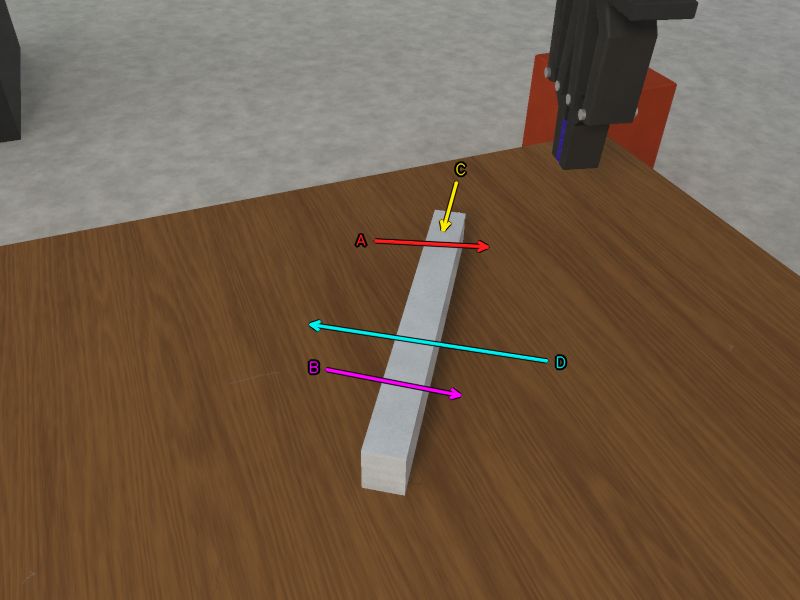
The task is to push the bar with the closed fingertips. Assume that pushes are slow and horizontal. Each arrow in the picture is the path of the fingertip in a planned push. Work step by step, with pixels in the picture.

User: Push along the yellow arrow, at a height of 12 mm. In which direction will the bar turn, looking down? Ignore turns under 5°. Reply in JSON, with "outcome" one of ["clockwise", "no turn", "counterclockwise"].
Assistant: Center of mass: [422, 327]
Path: [456, 182] to [443, 229]
Looking along the push, its line passes 3 mm right of the center of mass.
That leaves almost no lever to turn it.
Answer: {"outcome": "no turn"}
